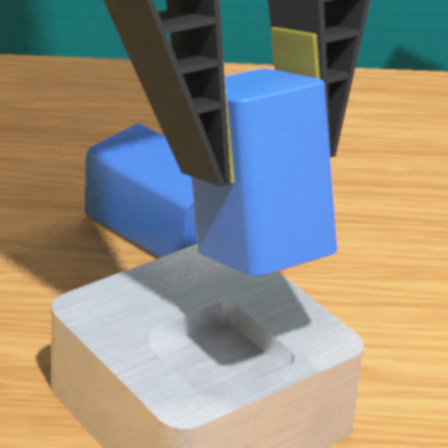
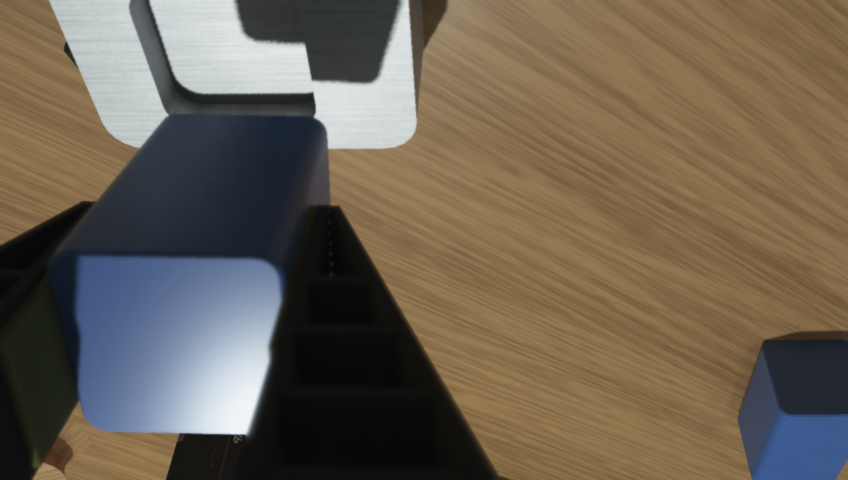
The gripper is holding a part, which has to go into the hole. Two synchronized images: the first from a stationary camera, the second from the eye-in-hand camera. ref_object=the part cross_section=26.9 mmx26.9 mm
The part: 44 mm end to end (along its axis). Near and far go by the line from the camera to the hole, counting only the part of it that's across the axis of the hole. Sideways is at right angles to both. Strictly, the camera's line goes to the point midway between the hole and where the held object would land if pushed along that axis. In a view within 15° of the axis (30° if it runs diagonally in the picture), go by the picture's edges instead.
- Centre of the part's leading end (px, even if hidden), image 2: (250, 190)

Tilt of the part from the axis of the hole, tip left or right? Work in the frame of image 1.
Right

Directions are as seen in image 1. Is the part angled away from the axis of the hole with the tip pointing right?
Yes
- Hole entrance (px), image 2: (227, 62)

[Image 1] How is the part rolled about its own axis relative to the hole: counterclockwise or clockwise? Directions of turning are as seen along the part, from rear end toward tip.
Clockwise

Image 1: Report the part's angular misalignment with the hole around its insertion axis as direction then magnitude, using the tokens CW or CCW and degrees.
CW 3
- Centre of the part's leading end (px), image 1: (267, 253)
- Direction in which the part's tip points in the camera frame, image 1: [0.11, 0.98, 0.14]
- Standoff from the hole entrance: 29.6 mm
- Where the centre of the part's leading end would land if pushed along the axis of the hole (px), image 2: (281, 83)
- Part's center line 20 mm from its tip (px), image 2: (223, 249)
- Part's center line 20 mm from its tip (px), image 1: (260, 177)

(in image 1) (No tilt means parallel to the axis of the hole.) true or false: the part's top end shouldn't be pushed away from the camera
true

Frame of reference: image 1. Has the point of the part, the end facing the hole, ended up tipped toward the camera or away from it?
Toward the camera
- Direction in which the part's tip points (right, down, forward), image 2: [0.01, -0.49, 0.87]
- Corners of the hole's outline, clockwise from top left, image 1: (136, 334), (228, 297), (302, 360), (207, 402)
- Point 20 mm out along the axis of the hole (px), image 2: (201, 130)
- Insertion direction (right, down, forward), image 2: [0.05, -0.73, 0.68]
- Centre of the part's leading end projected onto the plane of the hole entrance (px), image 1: (258, 346)
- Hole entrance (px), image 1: (218, 347)
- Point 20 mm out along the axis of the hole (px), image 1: (223, 285)

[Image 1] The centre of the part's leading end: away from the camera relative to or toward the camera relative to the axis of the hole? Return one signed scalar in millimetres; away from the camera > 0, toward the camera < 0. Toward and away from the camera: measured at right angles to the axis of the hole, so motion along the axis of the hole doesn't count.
2.5

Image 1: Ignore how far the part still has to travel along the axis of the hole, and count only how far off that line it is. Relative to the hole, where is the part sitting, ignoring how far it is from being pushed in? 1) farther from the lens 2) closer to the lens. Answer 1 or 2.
1

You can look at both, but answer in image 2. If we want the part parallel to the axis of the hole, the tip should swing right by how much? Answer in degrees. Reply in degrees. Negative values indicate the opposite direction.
-5

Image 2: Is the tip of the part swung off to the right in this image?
Yes.
